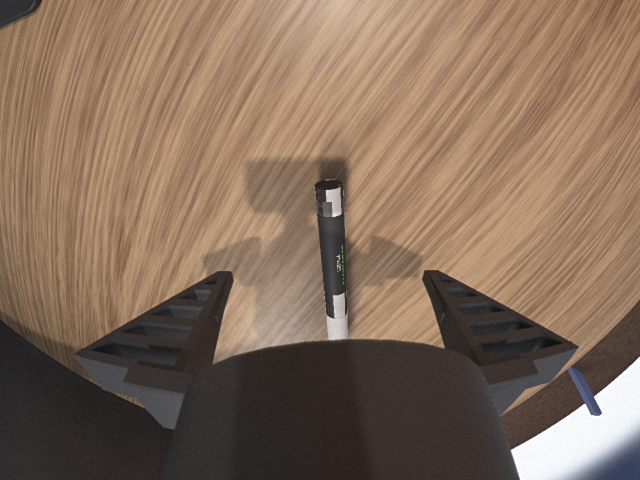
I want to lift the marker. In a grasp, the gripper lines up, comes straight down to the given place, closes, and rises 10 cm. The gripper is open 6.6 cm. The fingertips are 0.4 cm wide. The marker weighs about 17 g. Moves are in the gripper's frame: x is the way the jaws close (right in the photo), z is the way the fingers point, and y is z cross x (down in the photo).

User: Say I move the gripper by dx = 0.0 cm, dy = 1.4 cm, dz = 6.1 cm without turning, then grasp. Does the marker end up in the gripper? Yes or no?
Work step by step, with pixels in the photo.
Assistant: Open fingertips: (263, 224) and (385, 224)
Their height above the table: 2.5 cm
Way in: clear.
Between the pads: nothing. They close 0.9 cm short of it.
Answer: No
